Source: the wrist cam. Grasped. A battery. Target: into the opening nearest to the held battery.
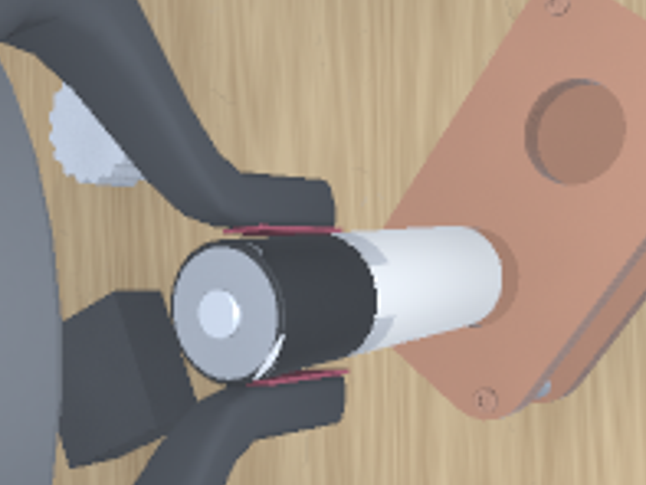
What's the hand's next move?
Tilt the battery's back end 3.6° up in the image, pivoting on its leading end. Shift the battery 2.4 mm away from the camera. Then push it straight in.
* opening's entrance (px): (472, 277)
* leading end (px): (456, 276)
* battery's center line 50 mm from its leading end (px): (294, 302)
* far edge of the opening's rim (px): (428, 278)
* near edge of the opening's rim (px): (518, 276)
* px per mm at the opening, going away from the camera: 4.7
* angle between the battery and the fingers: 7.5°
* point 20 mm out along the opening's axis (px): (422, 278)
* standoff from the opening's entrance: 11.6 mm
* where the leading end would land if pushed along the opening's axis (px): (484, 275)
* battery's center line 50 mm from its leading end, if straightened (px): (292, 279)
